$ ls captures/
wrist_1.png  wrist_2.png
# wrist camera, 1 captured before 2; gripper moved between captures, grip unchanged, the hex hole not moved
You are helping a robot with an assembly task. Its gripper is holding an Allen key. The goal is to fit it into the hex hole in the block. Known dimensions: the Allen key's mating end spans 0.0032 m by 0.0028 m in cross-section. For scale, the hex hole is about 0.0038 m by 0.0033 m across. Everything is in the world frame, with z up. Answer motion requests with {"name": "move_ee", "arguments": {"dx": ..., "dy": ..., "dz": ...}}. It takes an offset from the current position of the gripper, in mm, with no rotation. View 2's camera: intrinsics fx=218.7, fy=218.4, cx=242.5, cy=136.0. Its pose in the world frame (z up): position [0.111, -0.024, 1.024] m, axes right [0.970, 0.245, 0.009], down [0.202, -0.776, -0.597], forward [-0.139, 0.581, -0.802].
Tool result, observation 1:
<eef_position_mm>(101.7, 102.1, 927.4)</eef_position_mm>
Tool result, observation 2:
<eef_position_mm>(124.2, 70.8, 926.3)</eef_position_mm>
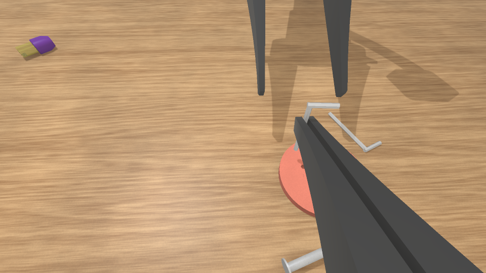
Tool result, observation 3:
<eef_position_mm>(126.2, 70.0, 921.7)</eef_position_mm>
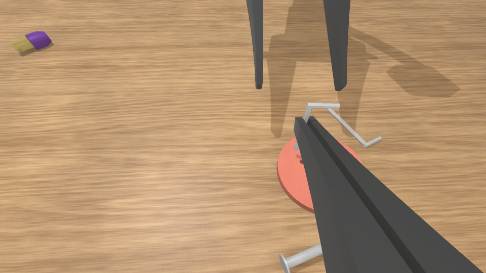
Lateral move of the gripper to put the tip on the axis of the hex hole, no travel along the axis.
{"name": "move_ee", "arguments": {"dx": 6.5, "dy": -4.9, "dz": 0.0}}
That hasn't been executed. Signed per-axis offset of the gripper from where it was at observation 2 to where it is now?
(2.0, -0.8, -4.6)
